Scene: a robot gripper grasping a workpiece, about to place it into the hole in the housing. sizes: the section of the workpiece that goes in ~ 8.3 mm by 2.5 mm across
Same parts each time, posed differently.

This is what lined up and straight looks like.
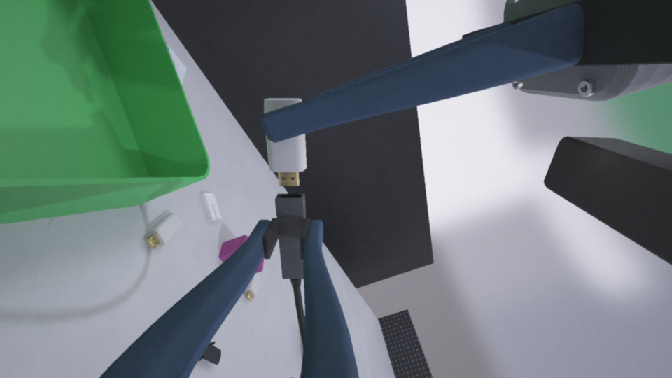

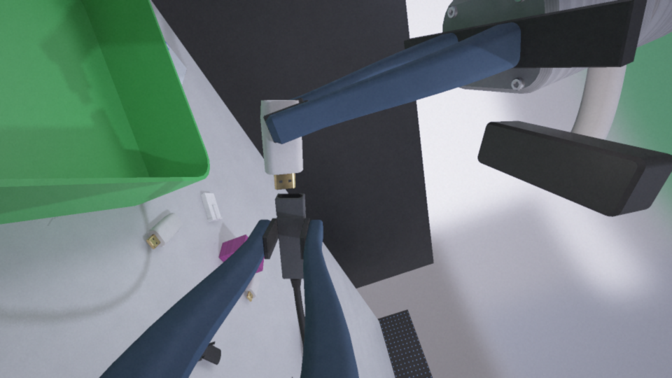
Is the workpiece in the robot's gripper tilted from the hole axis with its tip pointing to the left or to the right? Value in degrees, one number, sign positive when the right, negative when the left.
-1

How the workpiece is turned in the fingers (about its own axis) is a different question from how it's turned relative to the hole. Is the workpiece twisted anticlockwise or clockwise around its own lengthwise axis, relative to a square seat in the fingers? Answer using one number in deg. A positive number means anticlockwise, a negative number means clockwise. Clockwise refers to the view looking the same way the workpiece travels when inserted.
0

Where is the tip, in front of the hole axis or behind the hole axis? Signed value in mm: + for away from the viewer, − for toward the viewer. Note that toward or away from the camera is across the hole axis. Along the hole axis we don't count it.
-2

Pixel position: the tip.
[285, 188]

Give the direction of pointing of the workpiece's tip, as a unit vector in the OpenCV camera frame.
[0.00, 0.94, 0.33]

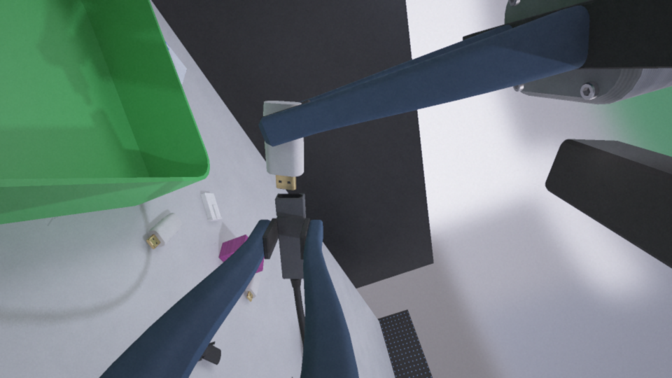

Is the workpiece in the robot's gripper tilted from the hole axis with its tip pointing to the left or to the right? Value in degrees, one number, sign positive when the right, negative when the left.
-2

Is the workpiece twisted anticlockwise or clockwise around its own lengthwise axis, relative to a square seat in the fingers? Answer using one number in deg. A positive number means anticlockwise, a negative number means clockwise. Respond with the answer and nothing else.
-11

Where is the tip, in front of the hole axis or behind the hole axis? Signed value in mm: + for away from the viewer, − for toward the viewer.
-1

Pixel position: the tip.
[286, 188]

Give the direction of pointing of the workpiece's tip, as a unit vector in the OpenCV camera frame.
[-0.04, 0.91, 0.41]

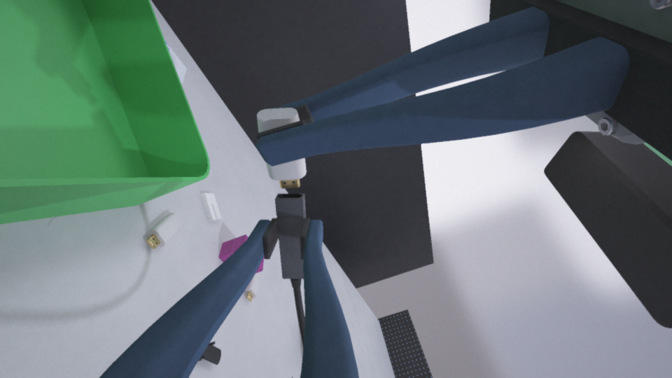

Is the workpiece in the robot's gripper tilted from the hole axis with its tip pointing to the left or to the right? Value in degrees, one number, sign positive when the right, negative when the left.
+4

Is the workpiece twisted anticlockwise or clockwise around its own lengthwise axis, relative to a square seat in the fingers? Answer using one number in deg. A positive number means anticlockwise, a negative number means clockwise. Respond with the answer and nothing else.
+6

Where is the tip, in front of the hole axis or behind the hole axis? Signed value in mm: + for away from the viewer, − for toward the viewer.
+2

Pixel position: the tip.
[290, 186]

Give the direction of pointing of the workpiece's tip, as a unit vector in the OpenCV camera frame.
[0.01, 0.71, 0.70]

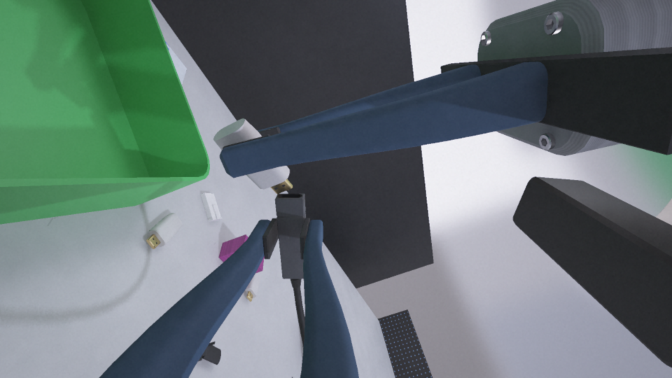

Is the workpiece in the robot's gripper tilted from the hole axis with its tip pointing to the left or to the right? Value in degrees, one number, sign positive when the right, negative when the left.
+30

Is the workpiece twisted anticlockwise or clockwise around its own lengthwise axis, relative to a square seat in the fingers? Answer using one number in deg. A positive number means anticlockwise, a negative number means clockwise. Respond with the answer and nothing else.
-9

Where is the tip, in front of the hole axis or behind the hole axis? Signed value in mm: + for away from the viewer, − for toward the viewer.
+2

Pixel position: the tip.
[284, 189]

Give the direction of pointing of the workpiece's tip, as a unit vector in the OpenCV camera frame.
[0.44, 0.61, 0.66]

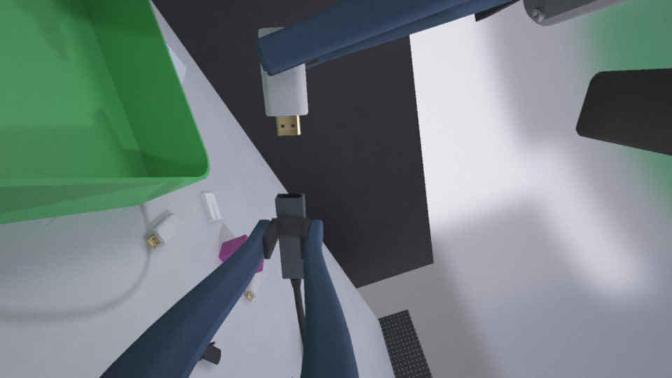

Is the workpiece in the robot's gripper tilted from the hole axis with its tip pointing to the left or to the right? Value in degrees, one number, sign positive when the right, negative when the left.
+1

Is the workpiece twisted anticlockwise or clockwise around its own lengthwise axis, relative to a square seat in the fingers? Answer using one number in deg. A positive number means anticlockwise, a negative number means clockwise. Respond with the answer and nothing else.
0

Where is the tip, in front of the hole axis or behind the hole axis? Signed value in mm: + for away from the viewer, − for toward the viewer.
-5

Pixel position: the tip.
[289, 135]

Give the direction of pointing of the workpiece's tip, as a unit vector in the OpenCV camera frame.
[0.04, 0.95, 0.32]

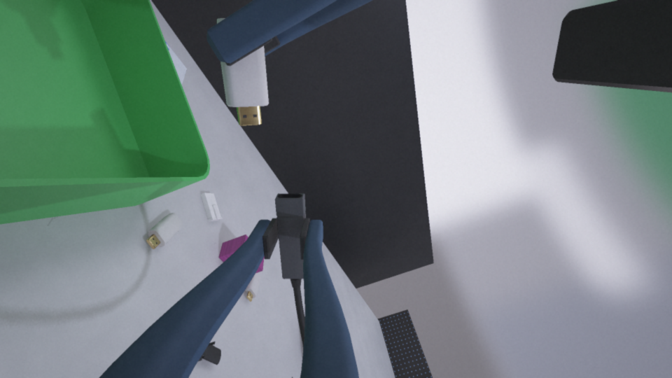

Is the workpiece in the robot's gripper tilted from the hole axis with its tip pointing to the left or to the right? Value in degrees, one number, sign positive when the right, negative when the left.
0

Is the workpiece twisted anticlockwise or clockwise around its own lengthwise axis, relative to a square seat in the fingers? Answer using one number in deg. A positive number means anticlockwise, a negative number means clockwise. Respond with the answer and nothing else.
+24

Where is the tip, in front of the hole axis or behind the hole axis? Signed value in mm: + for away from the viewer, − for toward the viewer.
+4

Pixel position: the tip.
[250, 124]

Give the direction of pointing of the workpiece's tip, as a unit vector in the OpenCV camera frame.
[-0.01, 0.92, 0.40]

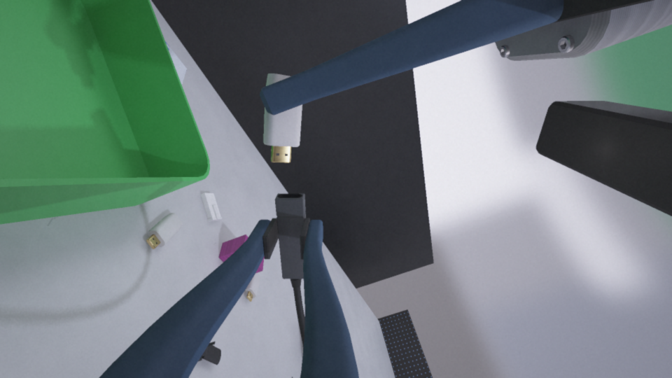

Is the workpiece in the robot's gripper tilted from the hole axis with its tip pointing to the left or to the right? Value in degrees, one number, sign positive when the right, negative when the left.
-7

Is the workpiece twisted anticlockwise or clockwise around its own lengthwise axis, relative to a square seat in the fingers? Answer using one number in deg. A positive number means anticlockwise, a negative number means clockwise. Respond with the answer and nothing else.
+27

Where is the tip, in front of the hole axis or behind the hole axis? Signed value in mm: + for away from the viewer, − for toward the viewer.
+7

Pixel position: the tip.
[280, 162]

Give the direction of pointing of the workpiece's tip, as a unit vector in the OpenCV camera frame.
[-0.10, 0.97, 0.24]
